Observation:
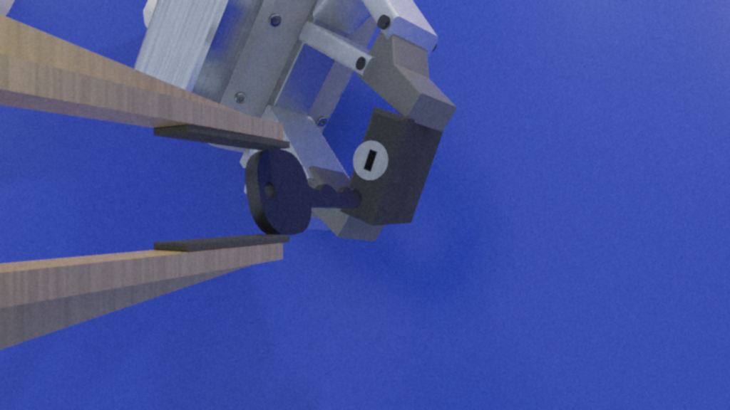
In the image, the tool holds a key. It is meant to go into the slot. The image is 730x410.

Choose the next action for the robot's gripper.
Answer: Turn the key 32° clockwise, as seen from its tail end. Shift the key 11.9 mm toward the top of the picture and 0.9 mm nearer to the camera. Then push it straight in.
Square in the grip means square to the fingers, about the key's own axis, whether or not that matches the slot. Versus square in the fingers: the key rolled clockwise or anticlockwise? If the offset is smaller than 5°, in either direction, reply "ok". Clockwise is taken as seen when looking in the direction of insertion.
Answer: Anticlockwise
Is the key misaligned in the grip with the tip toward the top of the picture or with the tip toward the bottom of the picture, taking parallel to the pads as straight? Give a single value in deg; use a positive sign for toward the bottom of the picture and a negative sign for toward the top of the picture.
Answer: +1
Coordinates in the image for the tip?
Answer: (358, 198)
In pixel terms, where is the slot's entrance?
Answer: (370, 160)
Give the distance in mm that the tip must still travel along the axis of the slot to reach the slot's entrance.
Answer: 3.8 mm
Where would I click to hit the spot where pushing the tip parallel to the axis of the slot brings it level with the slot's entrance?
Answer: (364, 198)
